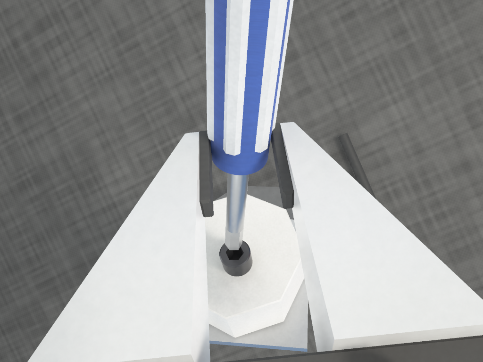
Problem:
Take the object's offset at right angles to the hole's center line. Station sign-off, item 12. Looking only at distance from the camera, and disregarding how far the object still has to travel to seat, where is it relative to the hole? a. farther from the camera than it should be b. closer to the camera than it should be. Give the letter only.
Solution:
a
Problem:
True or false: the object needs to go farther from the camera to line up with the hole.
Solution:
False
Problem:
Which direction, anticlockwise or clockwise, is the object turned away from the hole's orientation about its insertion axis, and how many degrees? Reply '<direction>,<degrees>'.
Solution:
anticlockwise,11
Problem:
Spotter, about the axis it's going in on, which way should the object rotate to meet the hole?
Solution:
Clockwise
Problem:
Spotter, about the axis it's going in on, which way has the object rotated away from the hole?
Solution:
Counterclockwise
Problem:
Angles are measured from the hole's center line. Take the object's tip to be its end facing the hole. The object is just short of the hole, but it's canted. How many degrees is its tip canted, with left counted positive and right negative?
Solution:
+11°
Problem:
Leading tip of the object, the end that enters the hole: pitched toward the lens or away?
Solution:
Toward the lens
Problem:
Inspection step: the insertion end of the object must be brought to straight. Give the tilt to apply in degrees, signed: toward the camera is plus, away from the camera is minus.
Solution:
-3°
